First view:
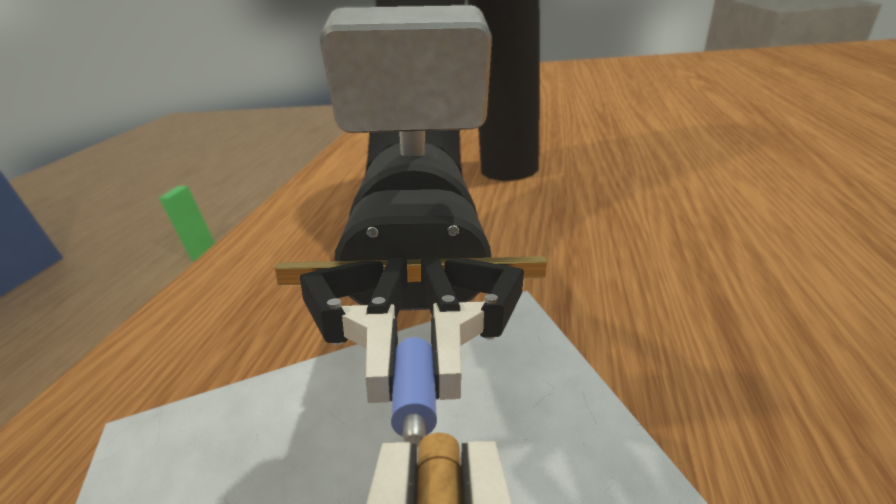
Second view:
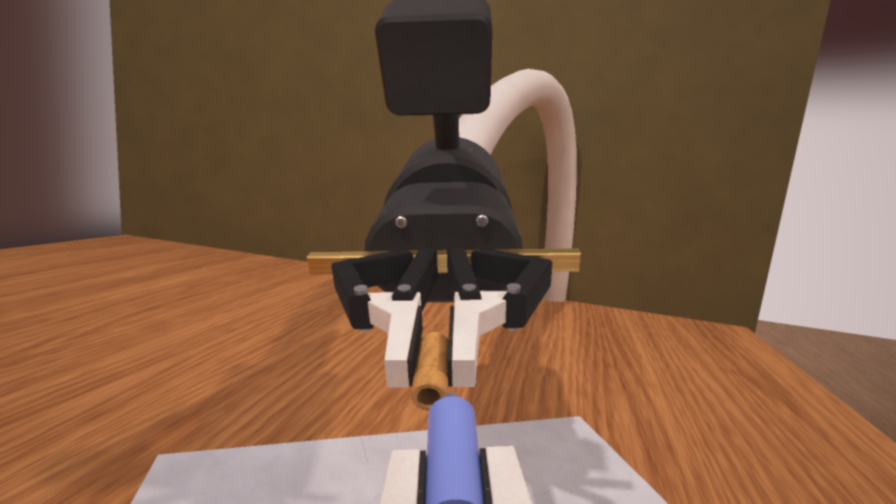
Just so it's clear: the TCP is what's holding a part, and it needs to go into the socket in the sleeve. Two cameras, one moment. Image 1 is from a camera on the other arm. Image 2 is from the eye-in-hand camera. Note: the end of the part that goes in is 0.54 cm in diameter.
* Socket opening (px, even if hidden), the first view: [439, 447]
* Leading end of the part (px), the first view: [414, 441]
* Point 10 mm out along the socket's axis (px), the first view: [439, 416]
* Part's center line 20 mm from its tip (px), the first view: [414, 383]
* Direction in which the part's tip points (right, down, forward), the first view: [0.07, 0.39, -0.92]
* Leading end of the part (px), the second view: [451, 399]
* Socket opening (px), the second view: [428, 397]
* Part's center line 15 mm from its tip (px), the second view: [452, 444]
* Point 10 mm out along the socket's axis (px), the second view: [425, 427]
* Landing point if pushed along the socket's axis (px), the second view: [451, 395]
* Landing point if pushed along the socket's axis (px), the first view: [413, 445]

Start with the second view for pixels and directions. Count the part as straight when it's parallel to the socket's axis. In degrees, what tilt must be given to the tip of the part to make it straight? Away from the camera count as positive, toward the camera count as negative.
-2.5°

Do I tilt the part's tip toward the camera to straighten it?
Yes.

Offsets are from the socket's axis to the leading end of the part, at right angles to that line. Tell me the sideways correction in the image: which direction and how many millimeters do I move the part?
Left, 5.7 mm

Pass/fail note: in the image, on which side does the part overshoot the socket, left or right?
Right

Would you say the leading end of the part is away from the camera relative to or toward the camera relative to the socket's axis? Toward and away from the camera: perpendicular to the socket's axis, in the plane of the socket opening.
Toward

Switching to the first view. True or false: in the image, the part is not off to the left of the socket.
False

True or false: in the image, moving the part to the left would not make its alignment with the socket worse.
False
